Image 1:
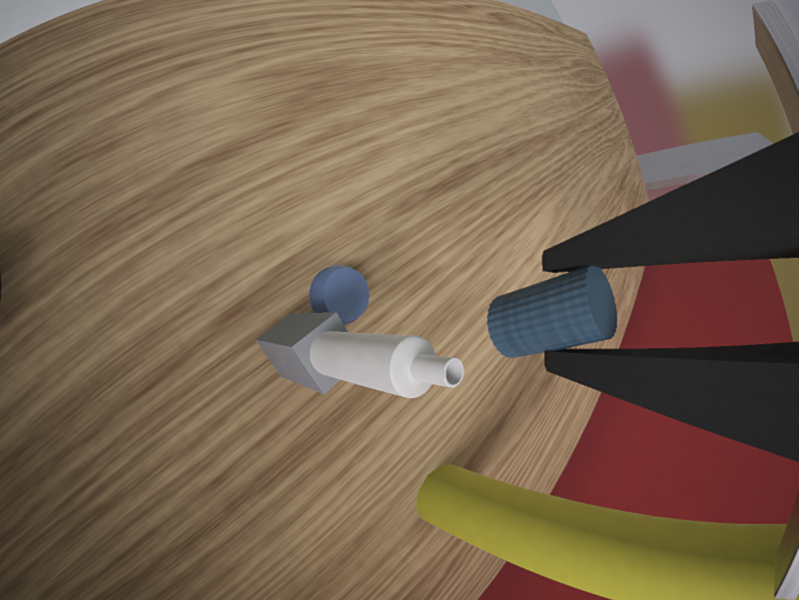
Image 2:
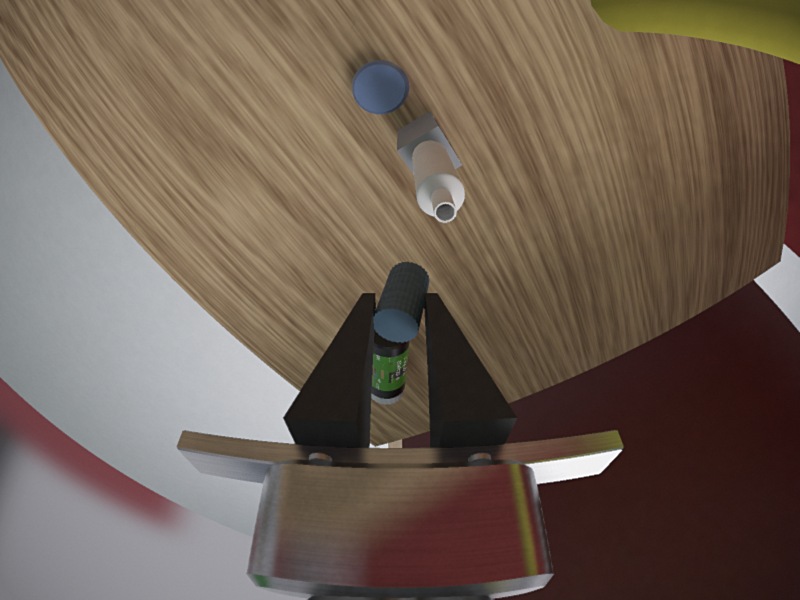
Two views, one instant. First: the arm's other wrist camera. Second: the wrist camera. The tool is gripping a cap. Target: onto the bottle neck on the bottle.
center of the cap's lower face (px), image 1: (507, 326)
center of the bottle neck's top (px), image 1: (454, 372)
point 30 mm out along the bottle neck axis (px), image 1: (530, 381)
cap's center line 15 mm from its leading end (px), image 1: (558, 313)
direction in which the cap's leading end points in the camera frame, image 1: [-0.57, 0.24, 0.79]
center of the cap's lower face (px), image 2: (409, 278)
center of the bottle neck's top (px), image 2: (445, 212)
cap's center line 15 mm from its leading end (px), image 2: (401, 304)
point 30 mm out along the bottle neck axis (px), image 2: (454, 245)
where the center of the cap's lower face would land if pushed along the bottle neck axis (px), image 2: (407, 239)
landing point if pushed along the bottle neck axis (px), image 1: (423, 325)

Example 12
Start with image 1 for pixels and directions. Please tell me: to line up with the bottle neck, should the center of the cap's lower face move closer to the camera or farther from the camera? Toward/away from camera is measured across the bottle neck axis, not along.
farther

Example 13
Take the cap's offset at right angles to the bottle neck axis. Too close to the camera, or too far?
Too close.

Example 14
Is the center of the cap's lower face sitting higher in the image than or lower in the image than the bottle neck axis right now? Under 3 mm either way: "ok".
higher

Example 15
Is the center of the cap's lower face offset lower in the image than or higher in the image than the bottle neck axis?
higher

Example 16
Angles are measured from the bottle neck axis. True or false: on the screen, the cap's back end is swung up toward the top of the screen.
True

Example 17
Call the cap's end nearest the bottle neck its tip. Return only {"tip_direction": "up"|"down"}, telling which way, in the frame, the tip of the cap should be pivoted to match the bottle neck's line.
{"tip_direction": "up"}

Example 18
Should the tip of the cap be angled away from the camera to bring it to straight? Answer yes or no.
no
